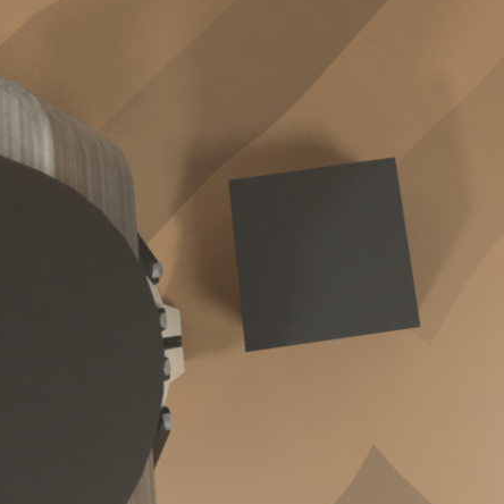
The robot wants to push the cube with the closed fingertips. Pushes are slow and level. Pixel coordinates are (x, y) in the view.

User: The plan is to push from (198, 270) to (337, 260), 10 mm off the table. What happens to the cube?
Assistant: It slides along with almost no turn.
